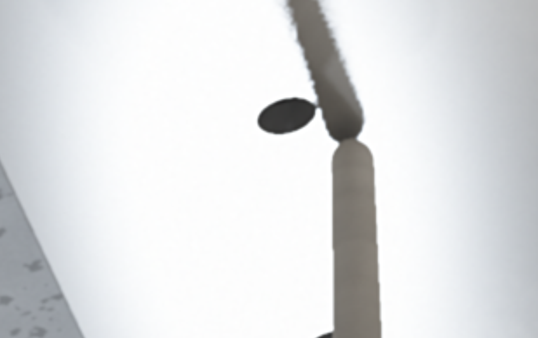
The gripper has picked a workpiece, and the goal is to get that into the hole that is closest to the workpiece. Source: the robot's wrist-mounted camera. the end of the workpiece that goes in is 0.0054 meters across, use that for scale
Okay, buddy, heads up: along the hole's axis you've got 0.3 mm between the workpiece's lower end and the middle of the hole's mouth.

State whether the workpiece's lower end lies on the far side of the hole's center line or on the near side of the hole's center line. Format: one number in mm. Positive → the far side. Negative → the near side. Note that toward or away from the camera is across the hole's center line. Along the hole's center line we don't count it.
+8.4

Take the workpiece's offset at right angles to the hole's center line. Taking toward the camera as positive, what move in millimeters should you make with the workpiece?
8.4 mm

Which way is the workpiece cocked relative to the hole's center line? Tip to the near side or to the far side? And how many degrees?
far side, 3°

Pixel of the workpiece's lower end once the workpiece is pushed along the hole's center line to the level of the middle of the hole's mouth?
[351, 141]

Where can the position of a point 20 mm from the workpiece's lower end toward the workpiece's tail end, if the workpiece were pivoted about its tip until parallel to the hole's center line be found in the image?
[395, 296]

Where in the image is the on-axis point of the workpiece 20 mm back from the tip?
[356, 297]

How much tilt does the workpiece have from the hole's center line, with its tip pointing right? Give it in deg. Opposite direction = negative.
+12

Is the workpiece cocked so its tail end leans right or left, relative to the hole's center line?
left

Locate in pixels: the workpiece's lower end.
[352, 143]

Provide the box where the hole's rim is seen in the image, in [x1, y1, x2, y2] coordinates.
[255, 96, 317, 135]

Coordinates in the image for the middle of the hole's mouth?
[286, 116]
